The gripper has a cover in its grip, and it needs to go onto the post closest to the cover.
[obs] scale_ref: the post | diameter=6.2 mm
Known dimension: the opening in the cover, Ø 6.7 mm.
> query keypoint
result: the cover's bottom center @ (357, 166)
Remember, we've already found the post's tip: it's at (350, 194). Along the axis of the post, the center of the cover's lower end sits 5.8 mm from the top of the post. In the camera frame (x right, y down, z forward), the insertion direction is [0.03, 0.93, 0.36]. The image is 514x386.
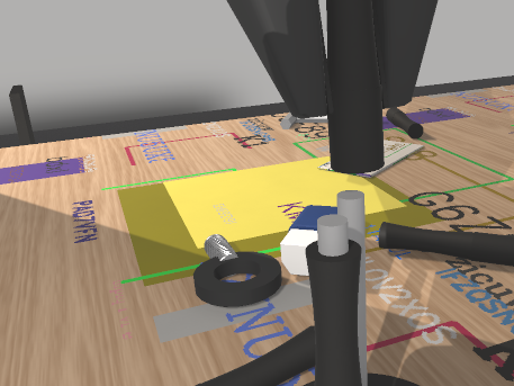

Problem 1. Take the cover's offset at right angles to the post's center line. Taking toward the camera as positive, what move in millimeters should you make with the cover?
2 mm
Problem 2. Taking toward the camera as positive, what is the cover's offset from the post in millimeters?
-2 mm
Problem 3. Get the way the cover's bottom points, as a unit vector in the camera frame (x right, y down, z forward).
[0.06, 0.95, 0.32]
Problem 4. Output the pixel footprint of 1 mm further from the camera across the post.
1.6
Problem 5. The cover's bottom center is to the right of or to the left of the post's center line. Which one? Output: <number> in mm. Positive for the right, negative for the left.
2
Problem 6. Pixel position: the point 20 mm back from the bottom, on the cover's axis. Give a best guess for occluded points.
(352, 75)
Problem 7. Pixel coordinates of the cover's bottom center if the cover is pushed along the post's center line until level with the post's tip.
(358, 191)
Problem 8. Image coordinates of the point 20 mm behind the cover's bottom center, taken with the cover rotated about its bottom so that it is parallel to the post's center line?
(356, 76)
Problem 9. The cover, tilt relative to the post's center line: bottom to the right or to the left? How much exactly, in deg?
2° right
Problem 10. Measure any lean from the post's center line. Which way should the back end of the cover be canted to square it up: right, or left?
It should be canted right.
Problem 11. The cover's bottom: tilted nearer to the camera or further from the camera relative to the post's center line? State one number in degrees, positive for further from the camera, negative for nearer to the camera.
-3
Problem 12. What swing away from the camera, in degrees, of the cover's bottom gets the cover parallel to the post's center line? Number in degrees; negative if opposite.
3
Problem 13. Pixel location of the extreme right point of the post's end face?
(364, 194)
